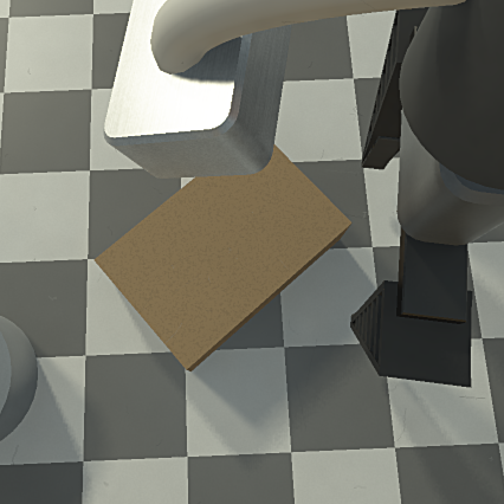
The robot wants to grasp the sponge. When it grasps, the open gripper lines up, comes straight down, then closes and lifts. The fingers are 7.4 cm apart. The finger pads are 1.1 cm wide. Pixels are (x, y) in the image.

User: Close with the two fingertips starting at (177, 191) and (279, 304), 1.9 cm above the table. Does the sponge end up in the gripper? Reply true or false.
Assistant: true
